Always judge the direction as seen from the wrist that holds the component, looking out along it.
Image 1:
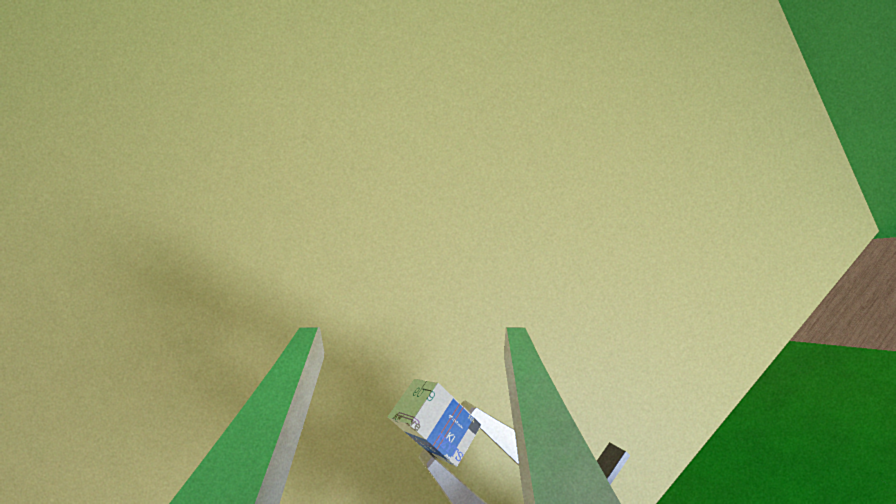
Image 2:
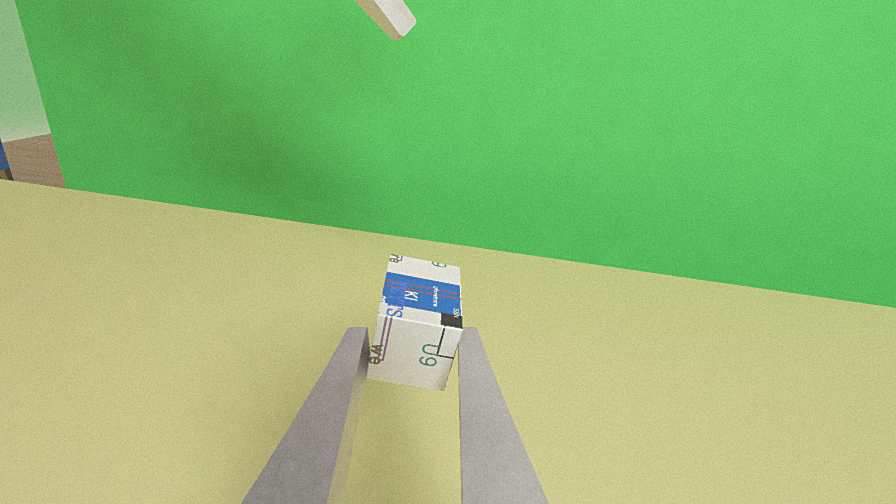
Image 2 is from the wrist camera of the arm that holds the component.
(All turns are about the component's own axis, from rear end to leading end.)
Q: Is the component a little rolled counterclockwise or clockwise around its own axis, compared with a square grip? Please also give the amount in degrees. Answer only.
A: Clockwise, 12.7 degrees

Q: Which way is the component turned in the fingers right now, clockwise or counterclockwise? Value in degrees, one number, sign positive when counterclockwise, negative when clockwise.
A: -12.7
